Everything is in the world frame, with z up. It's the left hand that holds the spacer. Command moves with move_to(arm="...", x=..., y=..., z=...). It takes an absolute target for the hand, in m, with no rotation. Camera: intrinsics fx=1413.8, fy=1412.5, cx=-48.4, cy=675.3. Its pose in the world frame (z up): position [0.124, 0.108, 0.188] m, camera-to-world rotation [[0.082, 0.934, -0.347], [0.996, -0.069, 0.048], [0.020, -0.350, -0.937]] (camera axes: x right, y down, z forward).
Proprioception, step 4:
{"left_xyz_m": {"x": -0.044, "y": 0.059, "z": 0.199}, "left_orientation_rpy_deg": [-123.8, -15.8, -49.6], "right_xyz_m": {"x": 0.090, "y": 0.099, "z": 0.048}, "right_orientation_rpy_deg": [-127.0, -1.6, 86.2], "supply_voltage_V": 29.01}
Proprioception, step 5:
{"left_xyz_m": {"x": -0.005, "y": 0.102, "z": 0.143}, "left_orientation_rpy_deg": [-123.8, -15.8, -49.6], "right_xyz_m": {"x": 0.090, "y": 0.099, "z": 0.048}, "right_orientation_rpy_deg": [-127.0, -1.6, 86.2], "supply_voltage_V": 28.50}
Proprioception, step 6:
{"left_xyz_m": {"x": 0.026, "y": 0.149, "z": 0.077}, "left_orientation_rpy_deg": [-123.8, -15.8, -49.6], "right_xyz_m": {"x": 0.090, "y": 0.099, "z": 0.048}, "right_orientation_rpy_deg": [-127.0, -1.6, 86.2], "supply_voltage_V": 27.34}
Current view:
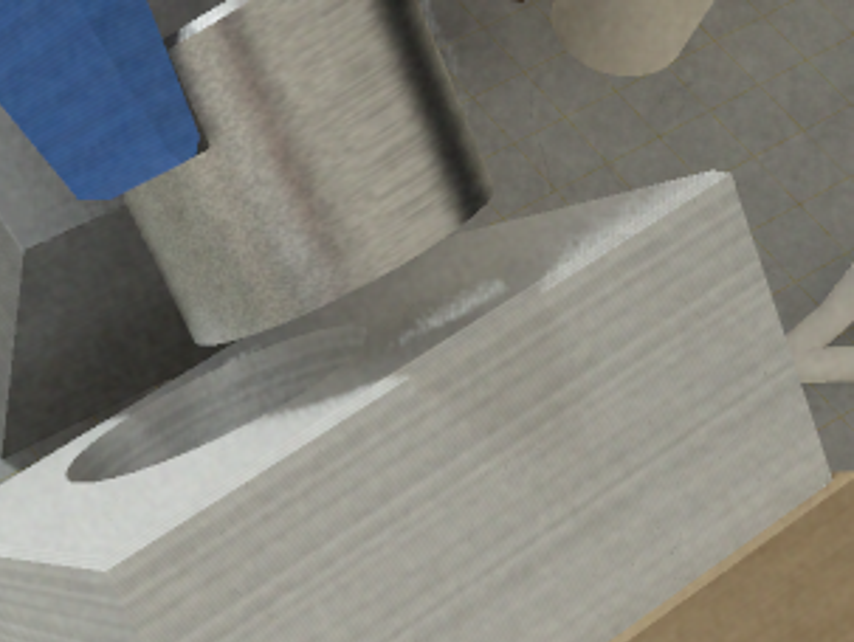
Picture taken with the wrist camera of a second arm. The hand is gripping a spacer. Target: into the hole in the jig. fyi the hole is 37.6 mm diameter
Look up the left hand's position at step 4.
{"x": -0.044, "y": 0.059, "z": 0.199}
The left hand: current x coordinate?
0.026
